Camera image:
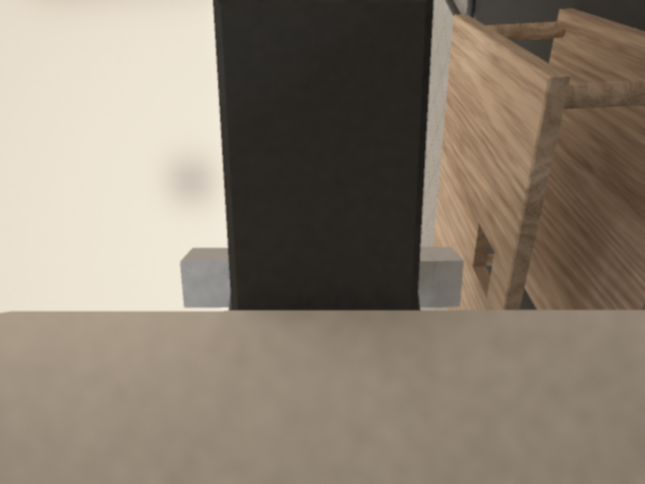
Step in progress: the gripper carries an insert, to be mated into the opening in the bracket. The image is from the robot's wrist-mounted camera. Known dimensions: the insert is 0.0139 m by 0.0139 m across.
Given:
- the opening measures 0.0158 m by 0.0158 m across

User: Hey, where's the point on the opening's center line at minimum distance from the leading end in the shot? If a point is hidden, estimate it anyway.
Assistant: (456, 261)
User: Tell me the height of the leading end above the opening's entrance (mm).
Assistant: 7.4
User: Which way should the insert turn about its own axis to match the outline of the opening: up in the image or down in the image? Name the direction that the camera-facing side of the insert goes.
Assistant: Down
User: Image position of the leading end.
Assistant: (455, 276)
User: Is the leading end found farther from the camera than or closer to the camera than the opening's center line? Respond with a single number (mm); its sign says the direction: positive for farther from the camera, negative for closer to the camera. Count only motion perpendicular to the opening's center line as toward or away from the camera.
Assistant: +2.4
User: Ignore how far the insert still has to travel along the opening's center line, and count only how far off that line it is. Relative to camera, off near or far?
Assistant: Far
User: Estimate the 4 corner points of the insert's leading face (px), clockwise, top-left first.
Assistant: (451, 246), (463, 260), (460, 307), (448, 289)
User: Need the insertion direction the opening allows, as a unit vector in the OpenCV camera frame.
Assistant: [1.00, -0.04, -0.04]
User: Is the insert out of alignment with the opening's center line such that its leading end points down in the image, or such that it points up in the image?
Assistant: Down
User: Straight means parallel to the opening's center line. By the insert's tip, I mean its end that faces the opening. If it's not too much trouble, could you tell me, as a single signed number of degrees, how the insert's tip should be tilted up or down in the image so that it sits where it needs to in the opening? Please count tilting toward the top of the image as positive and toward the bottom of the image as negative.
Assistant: +2°
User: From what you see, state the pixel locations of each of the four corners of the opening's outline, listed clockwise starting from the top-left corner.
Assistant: (478, 222), (494, 252), (486, 298), (472, 266)
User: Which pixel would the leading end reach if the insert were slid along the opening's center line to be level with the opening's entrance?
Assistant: (481, 275)
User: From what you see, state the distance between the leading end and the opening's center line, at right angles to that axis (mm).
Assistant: 5.0
